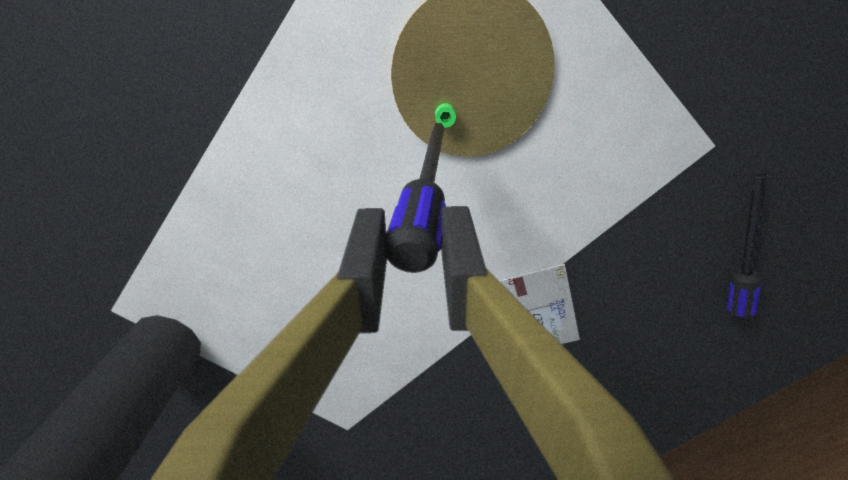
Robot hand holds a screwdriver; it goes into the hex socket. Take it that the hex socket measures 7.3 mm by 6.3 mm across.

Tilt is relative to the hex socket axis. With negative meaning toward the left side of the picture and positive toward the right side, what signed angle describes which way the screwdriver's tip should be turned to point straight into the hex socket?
-5°
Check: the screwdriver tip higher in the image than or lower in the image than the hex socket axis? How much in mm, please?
Lower, 1.6 mm
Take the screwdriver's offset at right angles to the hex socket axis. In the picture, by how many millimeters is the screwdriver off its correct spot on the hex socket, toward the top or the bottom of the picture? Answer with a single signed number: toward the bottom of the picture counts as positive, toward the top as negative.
+1.6 mm
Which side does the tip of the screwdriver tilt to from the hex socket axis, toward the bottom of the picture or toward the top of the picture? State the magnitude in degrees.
Up, 4°
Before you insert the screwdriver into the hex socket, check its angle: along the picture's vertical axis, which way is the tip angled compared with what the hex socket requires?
Up
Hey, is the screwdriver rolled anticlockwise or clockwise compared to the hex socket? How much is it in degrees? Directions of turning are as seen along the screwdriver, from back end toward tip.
0°
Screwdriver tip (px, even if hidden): x=438, y=127
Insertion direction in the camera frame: [0.02, -0.52, 0.86]
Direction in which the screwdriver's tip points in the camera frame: [0.11, -0.57, 0.82]
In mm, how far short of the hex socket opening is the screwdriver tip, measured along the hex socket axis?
Can't tell exactly from nearly end-on: about 0 to 22 mm. A look from the side would settle it.
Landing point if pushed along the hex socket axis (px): x=438, y=119
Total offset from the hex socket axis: 4.7 mm
